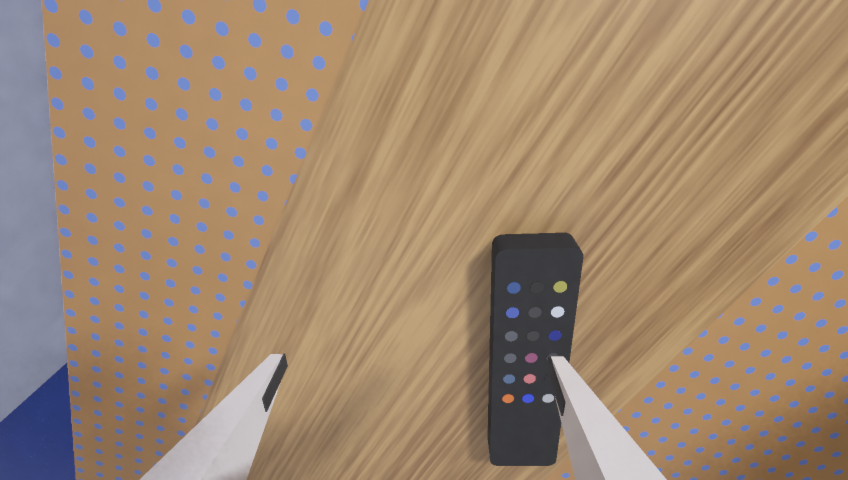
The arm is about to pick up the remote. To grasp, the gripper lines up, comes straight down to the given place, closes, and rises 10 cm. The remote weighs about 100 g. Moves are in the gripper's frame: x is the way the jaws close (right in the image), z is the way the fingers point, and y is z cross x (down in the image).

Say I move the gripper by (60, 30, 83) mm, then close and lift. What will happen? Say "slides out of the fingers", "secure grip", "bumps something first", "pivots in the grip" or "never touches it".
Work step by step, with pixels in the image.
Open fingertips: (447, 299) and (618, 300)
Their height above the table: 6 mm
Way in: clear.
The fingers overlap it by 12 mm from their tips.
Width at the pads: 43 mm
Once gripped, the pads press on it head-on.
Weight: about 100 g
Center of mass: (527, 362), 44 mm horizontally from the middle of where it's gripped
The pads can hold that.
Answer: secure grip
